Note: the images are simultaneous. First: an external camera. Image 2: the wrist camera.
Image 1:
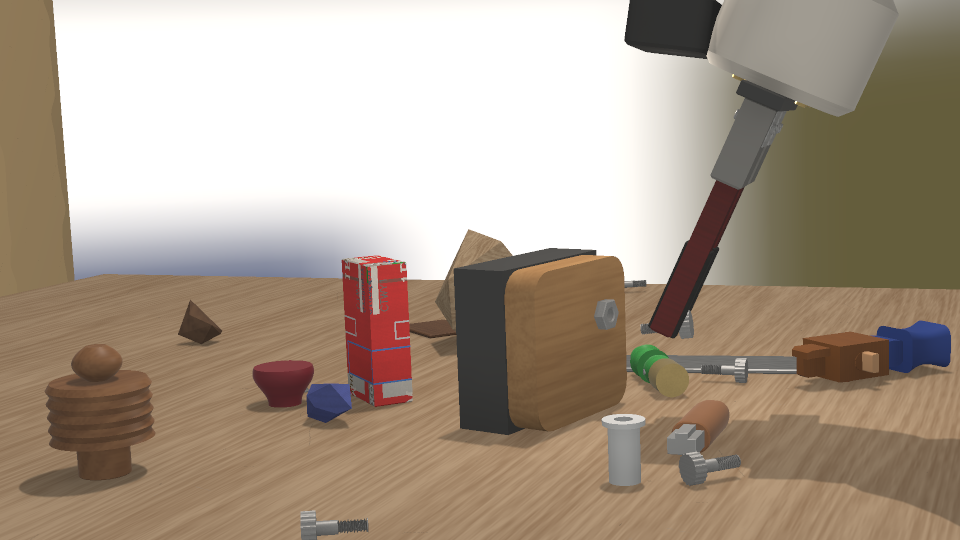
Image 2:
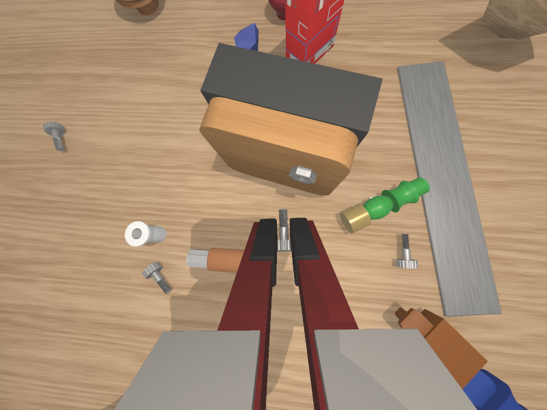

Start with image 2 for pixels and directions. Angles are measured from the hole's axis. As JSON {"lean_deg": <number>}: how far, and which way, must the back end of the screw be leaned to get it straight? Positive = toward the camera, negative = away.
{"lean_deg": -7.7}

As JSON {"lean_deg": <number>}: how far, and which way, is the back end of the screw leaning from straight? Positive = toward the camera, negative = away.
{"lean_deg": 7.7}

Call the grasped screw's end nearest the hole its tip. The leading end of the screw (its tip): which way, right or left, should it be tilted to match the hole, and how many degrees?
Right, 18.7°

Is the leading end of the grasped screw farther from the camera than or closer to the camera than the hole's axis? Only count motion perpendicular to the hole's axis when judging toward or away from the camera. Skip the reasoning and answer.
Farther

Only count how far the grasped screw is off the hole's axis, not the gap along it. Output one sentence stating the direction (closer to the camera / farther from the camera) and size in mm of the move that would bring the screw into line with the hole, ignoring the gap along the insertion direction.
Move it 4.7 mm closer to the camera.
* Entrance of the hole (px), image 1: [611, 314]
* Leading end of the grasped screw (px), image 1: [641, 329]
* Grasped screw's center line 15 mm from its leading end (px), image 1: [675, 325]
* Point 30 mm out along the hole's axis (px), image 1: [670, 319]
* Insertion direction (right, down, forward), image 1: [-0.81, -0.05, 0.58]
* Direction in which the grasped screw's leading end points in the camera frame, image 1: [-0.95, 0.11, 0.30]
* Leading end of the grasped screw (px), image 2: [283, 209]
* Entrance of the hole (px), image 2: [301, 179]
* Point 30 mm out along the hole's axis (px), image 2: [285, 232]
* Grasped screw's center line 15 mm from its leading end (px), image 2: [284, 237]
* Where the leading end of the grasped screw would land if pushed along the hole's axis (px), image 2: [292, 179]
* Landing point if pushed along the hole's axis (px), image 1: [605, 326]

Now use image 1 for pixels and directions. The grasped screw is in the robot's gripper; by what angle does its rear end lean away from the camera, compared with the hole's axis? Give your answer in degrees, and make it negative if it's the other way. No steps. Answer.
17.5

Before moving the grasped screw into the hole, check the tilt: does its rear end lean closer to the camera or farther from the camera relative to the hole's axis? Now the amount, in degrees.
17.5 degrees farther
